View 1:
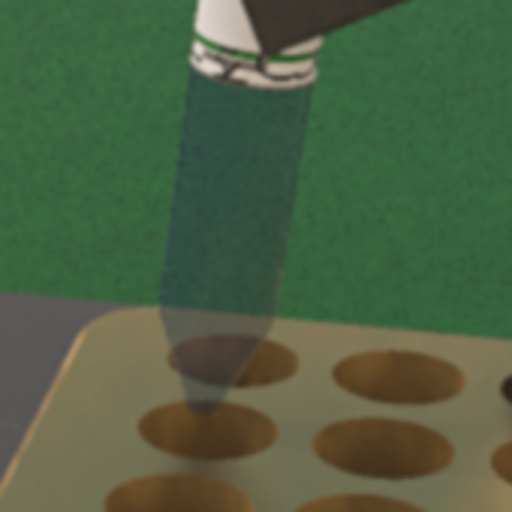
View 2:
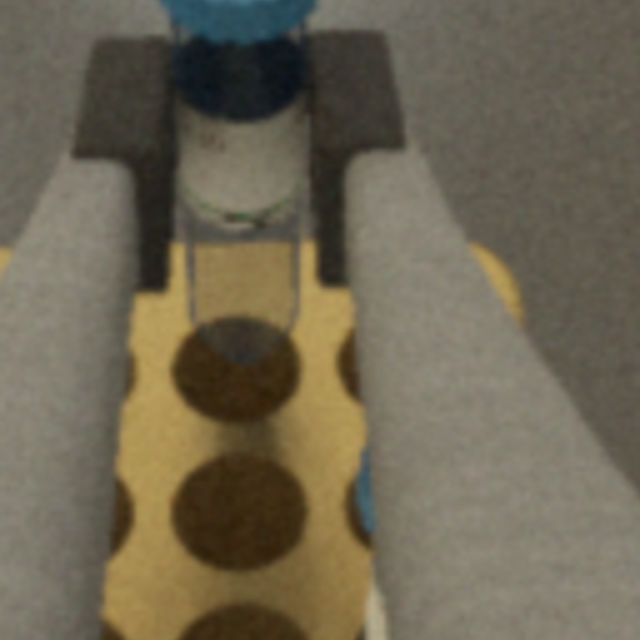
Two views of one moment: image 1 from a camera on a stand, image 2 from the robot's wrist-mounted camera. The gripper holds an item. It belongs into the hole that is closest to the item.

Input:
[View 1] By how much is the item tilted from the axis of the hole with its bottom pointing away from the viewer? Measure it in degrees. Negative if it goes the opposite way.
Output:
0
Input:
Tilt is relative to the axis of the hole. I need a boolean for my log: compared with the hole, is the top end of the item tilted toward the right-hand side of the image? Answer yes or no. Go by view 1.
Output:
yes
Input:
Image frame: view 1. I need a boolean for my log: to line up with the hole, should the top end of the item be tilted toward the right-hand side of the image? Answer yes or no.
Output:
no
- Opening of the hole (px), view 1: (207, 429)
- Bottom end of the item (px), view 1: (201, 409)
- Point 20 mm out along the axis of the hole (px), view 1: (218, 240)
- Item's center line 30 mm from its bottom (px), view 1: (245, 118)
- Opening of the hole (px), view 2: (236, 368)
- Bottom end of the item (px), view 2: (244, 353)
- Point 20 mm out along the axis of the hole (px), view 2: (230, 262)
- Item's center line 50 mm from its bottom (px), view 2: (240, 82)
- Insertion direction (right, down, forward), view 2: [0.03, 0.72, 0.69]
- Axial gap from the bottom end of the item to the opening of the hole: 1.7 mm
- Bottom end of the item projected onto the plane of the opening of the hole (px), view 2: (245, 361)
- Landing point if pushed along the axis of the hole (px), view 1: (200, 424)
